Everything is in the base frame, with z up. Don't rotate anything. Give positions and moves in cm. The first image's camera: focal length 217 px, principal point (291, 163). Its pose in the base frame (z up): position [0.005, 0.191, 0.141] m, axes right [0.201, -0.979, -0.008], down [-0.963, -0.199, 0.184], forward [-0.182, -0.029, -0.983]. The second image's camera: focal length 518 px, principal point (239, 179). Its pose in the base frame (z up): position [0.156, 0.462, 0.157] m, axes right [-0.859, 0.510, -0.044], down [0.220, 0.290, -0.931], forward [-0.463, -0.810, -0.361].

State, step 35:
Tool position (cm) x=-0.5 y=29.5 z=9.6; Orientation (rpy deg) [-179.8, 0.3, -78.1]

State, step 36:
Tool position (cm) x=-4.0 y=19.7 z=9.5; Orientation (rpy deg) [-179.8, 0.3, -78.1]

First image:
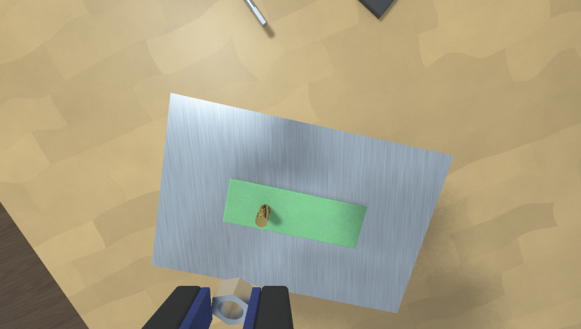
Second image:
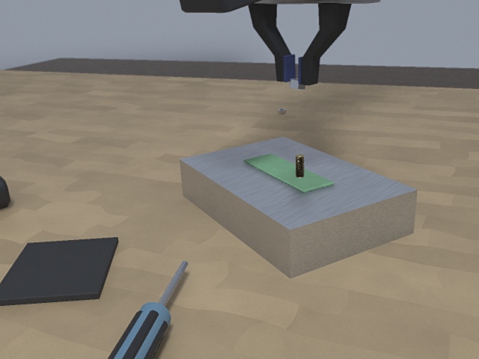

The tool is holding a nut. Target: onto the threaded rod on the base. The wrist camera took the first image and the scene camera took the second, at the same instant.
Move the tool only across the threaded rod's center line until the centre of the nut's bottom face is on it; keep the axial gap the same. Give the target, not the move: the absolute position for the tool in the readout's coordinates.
x=-4.2 y=19.7 z=9.5
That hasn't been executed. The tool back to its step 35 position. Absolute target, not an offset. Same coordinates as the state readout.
x=-0.5 y=29.5 z=9.6
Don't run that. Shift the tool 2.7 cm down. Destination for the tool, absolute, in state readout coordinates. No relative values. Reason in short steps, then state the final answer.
Now at x=-4.0 y=19.7 z=9.5
Move by x=0.0 y=0.0 z=-2.7
x: -4.0 + 0.0 = -4.0
y: 19.7 + 0.0 = 19.7
z: 9.5 - 2.7 = 6.8
So: x=-4.0 y=19.7 z=6.8
